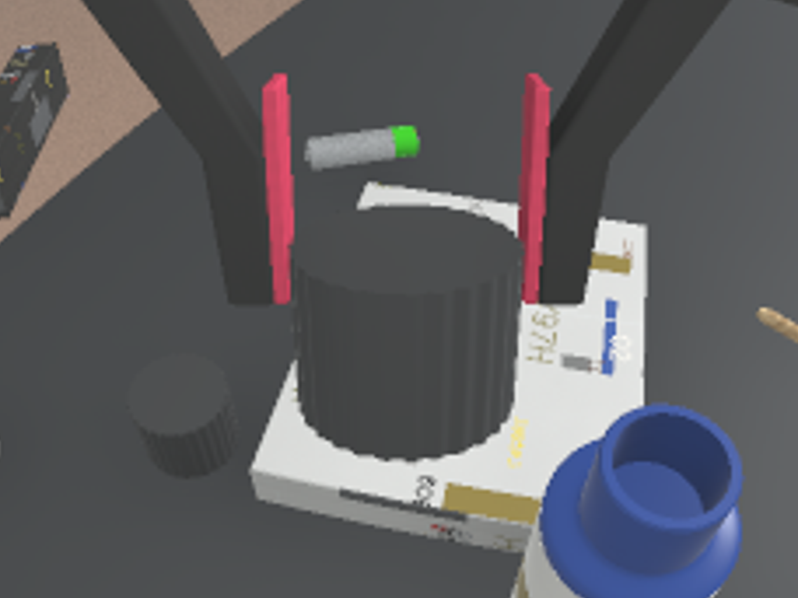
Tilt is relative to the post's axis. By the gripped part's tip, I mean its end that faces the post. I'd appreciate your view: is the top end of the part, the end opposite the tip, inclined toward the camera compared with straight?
No

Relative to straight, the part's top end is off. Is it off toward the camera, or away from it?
away

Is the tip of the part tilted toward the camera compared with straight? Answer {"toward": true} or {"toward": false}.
{"toward": true}

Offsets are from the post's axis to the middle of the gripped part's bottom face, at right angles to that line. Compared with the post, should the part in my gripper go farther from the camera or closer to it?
It should go farther from the camera.

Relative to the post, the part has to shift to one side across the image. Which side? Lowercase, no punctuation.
right

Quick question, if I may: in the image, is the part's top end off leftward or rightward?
It is off 7° leftward.

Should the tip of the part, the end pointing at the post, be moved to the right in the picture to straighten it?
No
